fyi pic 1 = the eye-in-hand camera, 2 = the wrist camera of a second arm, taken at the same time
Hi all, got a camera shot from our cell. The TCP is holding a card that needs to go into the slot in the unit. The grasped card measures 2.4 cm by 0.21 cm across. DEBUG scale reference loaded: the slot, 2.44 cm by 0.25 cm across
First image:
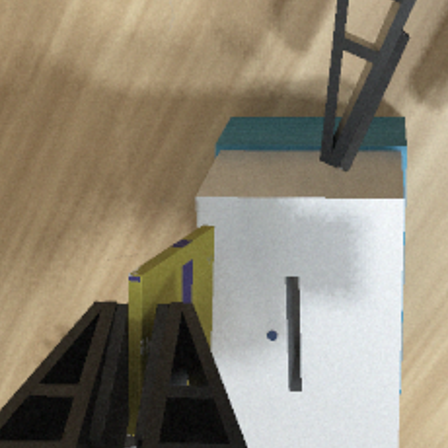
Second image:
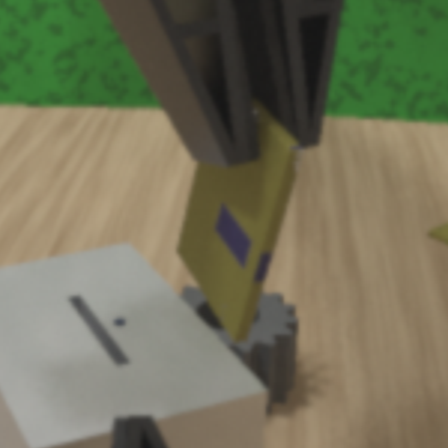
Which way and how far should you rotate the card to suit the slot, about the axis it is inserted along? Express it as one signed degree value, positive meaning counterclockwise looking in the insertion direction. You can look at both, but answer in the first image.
+2°
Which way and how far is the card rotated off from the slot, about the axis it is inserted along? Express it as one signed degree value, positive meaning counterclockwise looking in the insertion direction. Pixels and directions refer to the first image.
-2°
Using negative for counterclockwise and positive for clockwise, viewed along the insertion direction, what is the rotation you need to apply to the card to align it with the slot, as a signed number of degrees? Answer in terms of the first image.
-2°
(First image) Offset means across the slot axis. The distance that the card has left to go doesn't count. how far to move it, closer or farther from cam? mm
farther, 9.3 mm
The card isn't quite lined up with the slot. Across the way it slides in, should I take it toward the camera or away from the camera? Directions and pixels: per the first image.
away
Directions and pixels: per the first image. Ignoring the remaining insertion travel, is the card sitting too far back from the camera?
No.
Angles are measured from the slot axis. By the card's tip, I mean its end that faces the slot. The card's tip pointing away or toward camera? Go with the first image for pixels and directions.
away
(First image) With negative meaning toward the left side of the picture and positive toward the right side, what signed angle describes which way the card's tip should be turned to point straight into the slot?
-10°
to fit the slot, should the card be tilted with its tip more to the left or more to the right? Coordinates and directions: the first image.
left
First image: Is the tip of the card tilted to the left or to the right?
The tip is tilted to the right.
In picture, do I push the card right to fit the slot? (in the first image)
Yes
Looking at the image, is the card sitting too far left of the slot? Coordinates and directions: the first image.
Yes
